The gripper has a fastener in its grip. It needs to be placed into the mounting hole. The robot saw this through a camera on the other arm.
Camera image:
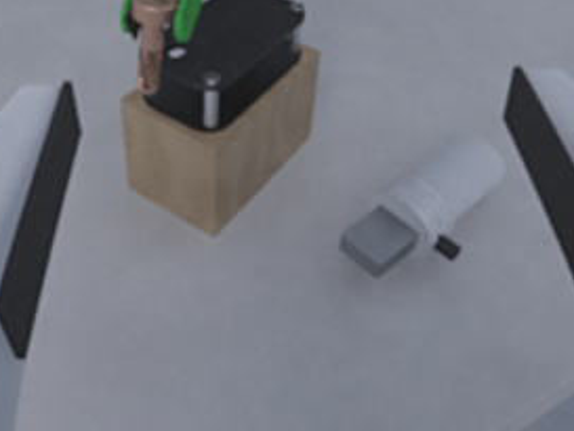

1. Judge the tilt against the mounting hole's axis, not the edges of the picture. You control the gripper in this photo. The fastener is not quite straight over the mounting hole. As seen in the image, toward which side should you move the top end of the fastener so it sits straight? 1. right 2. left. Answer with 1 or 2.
2
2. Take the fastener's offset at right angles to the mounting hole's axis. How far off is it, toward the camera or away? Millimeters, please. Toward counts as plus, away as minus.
+29.0 mm
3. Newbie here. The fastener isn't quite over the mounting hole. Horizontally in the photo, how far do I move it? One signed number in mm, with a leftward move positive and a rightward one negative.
-11.9 mm
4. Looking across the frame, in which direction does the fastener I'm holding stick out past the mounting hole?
To the left.
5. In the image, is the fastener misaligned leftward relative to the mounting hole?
Yes
